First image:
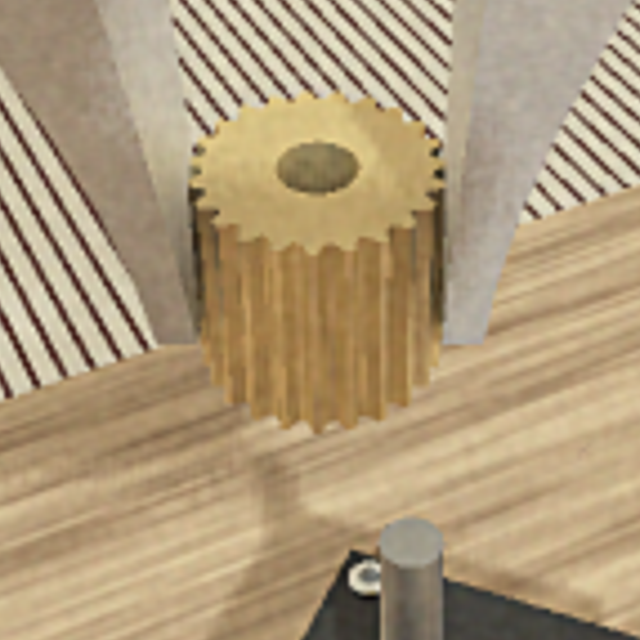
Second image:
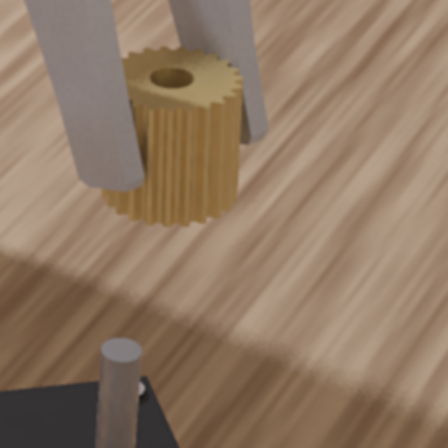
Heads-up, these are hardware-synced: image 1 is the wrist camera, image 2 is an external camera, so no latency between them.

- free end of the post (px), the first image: (411, 541)
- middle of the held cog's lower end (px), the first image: (322, 345)
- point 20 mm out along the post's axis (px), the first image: (410, 413)
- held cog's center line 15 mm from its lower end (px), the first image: (319, 230)
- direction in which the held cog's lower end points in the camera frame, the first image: [0.00, 0.75, 0.67]
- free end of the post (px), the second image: (121, 349)
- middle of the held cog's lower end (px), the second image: (168, 191)
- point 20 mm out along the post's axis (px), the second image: (127, 257)
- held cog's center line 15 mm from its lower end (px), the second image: (170, 116)
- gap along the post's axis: 30.2 mm
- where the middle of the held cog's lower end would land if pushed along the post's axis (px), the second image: (158, 332)
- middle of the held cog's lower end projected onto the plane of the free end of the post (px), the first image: (332, 547)

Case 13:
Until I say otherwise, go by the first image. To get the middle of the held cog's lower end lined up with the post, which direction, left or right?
right

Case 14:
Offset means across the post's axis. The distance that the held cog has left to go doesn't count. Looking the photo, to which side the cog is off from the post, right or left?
Left

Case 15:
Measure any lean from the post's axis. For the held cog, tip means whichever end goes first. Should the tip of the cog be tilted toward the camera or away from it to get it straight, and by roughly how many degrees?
Toward the camera, 2.3°

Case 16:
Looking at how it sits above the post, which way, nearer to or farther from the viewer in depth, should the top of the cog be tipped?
Away from the viewer
